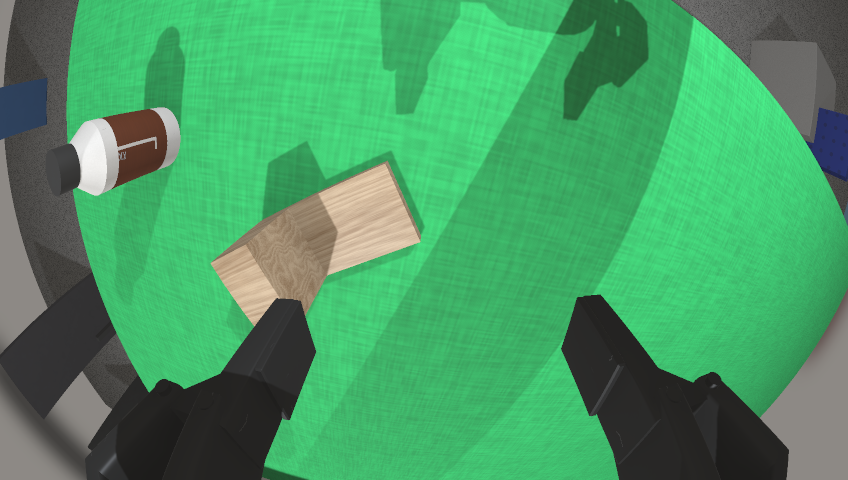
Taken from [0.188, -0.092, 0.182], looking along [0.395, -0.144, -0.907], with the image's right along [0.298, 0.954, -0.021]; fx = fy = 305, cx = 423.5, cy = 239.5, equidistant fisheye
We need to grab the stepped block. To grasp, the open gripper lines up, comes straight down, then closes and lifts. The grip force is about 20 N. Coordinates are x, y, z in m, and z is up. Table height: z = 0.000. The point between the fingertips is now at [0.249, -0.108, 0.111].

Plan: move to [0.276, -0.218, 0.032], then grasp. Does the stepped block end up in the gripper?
No

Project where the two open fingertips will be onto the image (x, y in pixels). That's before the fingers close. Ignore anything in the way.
[241, 305] and [349, 312]

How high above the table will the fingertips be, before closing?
0.032 m

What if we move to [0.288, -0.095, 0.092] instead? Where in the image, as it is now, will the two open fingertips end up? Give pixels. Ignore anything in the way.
[393, 359] and [581, 349]

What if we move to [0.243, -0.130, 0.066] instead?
[296, 260] and [482, 259]
